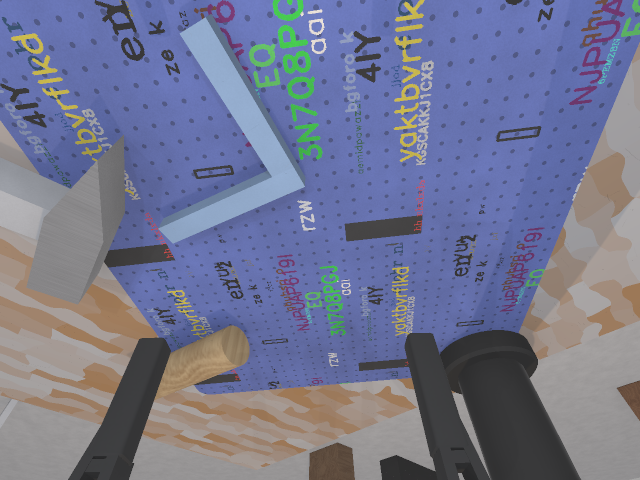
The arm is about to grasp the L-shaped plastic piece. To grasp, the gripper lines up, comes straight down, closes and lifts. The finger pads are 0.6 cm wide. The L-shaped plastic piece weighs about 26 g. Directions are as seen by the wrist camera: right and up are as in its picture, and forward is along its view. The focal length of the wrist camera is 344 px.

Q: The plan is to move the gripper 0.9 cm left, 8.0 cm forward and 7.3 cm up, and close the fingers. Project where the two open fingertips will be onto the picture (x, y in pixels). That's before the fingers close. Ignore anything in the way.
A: (213, 180) and (357, 179)

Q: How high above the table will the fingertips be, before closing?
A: 0.6 cm

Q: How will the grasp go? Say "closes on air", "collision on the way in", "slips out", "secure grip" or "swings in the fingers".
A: secure grip
